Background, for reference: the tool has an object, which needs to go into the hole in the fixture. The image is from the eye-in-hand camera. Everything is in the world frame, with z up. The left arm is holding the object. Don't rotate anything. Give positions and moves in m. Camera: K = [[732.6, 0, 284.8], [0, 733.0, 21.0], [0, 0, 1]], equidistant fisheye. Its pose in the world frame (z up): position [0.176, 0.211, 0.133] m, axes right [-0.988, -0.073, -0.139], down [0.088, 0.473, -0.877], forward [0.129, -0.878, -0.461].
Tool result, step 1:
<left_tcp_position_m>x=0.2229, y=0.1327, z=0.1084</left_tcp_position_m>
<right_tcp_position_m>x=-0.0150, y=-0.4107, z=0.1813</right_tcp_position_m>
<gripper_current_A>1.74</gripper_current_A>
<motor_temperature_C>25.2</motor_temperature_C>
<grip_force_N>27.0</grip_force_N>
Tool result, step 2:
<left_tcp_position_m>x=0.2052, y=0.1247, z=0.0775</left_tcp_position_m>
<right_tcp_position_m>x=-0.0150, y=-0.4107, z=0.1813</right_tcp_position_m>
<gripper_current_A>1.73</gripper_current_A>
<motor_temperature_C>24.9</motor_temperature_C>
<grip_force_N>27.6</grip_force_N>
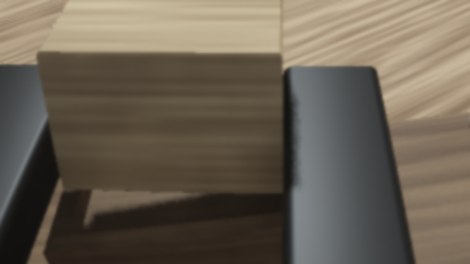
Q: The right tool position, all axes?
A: x=-0.0150, y=-0.4107, z=0.1813

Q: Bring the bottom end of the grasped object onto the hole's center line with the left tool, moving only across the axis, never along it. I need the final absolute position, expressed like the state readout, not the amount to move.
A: x=0.2049, y=0.1246, z=0.0775

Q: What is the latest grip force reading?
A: 27.6 N
